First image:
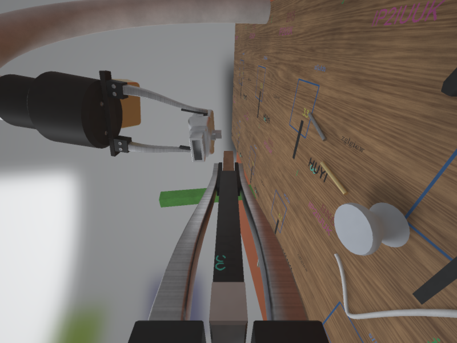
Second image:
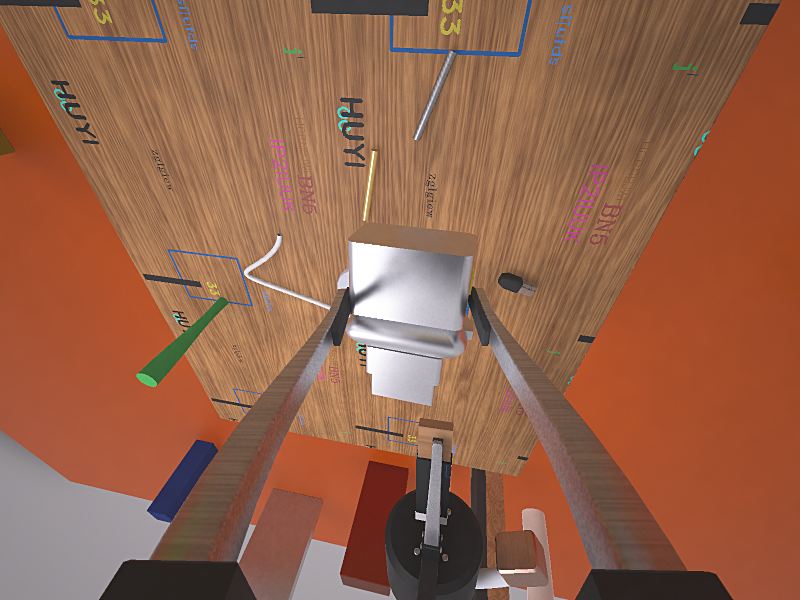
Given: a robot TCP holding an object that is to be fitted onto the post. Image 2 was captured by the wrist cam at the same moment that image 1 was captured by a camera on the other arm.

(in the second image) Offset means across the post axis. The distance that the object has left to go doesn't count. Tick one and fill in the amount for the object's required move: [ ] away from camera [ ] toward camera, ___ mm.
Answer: Away from camera, 30.7 mm
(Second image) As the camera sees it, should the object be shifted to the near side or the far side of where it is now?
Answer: the far side
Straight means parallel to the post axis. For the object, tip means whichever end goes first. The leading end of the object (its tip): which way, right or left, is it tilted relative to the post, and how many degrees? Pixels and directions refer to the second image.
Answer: Left, 4°
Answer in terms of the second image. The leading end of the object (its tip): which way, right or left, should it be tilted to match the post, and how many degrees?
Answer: Right, 4°
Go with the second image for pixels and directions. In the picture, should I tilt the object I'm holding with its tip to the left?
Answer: No
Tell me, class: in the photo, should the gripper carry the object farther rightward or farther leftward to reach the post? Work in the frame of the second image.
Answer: It should carry it farther rightward.
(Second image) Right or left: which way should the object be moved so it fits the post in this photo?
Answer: right
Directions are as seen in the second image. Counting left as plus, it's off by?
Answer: 17.5 mm
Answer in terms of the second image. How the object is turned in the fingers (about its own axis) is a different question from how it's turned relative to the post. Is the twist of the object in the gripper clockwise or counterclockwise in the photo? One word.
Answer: clockwise
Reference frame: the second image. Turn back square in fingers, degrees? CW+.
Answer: -12°
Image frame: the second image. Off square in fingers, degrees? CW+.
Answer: +12°
